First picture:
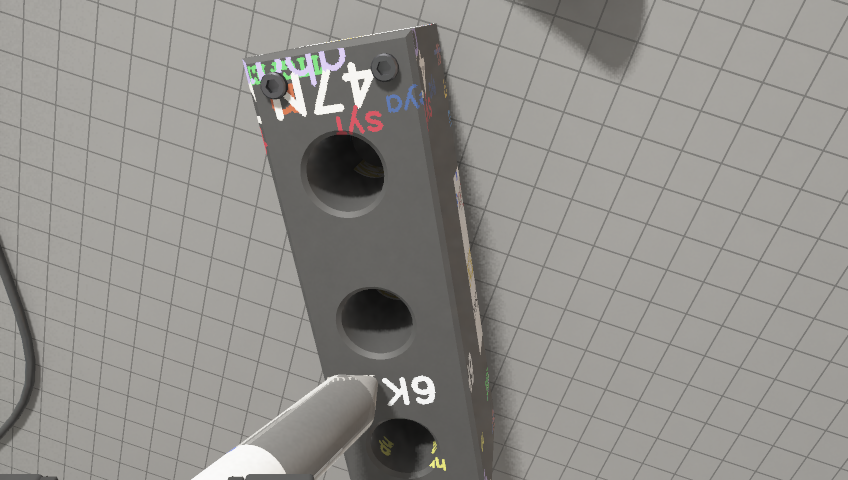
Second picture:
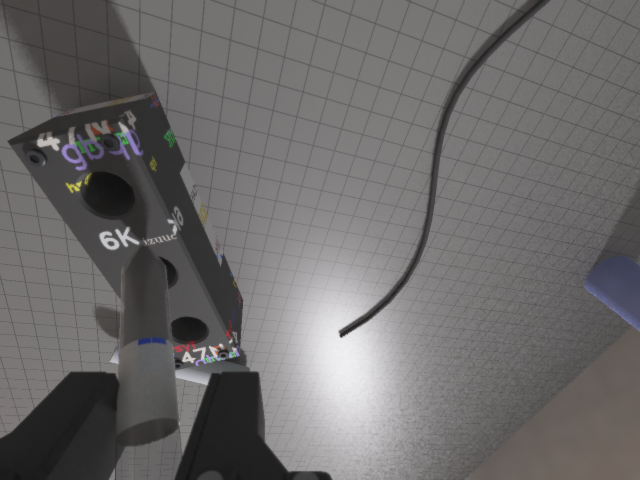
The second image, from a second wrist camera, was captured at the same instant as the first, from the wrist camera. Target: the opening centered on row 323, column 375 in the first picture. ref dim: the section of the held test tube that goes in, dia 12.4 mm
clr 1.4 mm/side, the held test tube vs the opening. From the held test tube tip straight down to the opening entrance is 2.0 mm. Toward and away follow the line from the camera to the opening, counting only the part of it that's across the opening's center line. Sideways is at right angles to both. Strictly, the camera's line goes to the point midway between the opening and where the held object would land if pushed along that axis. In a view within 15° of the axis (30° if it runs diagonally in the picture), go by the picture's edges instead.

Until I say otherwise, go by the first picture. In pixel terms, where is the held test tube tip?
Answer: [371, 383]

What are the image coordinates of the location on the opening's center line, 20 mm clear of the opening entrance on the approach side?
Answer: [351, 379]

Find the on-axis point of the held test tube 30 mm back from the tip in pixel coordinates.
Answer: [292, 451]

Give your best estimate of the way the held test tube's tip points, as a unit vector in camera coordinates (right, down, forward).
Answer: [0.36, -0.16, 0.92]

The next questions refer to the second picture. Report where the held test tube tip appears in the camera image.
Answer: [143, 246]

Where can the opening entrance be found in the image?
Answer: [153, 273]

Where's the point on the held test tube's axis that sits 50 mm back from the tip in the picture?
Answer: [147, 389]

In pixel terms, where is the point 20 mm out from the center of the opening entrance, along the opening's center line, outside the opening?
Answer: [136, 314]

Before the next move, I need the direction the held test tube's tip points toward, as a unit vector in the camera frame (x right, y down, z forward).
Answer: [-0.36, -0.67, 0.65]

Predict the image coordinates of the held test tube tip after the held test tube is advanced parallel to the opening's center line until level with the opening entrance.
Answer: [145, 243]

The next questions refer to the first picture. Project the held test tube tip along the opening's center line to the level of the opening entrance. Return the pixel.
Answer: [373, 377]

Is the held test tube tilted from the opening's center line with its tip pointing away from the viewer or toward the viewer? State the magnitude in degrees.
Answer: away, 6 deg

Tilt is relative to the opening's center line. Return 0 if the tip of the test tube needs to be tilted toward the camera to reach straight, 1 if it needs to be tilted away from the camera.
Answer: 0

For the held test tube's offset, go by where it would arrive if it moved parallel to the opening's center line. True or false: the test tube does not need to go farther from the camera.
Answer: True

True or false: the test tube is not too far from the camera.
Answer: False

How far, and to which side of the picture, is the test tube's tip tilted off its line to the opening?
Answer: 16° to the right

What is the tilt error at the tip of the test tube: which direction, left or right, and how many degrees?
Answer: Right, 16°

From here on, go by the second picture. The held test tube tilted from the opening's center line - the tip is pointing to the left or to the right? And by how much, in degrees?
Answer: left, 17 deg
